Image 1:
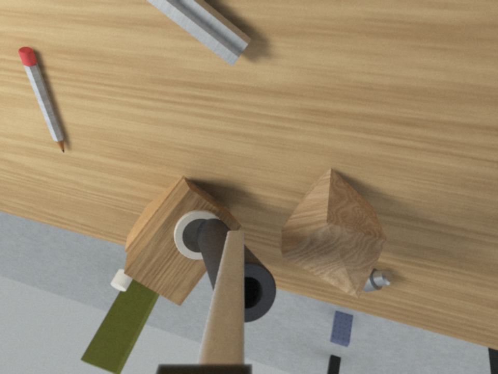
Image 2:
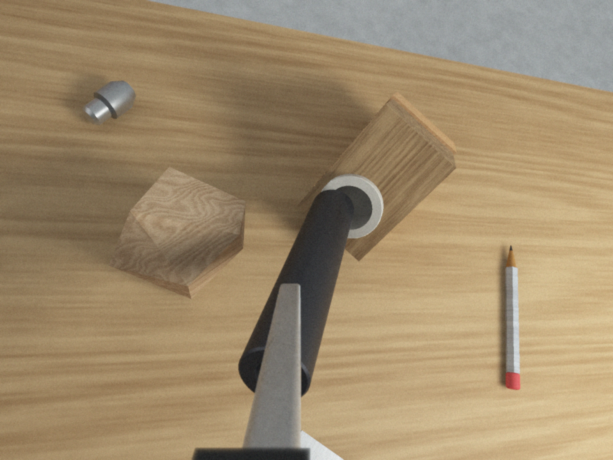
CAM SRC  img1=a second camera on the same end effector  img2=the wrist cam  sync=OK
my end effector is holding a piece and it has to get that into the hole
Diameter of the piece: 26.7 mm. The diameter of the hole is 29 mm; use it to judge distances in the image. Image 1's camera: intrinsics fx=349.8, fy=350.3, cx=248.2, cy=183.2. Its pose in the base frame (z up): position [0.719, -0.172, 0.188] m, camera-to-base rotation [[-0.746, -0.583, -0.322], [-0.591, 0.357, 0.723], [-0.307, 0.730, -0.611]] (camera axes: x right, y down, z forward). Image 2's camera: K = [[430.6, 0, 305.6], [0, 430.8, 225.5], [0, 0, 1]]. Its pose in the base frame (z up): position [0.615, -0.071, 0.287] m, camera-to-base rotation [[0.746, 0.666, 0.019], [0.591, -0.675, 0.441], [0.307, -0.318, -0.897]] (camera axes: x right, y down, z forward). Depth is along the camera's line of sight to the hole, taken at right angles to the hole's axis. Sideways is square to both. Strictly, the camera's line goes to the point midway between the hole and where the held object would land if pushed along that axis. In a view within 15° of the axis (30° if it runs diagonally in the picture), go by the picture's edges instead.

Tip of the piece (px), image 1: (212, 234)
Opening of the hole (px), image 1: (200, 235)
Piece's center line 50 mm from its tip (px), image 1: (220, 248)
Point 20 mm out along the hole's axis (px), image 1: (203, 244)
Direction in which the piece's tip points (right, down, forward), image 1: [-0.21, -0.04, 0.98]
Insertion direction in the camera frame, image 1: [-0.27, -0.18, 0.95]
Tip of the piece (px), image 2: (332, 208)
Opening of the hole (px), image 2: (349, 208)
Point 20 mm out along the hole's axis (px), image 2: (343, 218)
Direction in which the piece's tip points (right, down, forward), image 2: [0.21, -0.46, 0.86]
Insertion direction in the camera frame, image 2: [0.27, -0.33, 0.91]
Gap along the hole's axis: 2 mm
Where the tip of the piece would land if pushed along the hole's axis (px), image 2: (333, 207)
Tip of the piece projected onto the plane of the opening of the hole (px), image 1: (212, 233)
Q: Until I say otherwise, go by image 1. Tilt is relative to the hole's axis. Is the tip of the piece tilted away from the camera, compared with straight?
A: Yes
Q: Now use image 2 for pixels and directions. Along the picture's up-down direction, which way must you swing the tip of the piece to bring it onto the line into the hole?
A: Downward
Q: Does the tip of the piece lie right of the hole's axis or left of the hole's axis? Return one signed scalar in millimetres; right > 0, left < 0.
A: -10
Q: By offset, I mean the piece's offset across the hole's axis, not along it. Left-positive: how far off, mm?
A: 10 mm
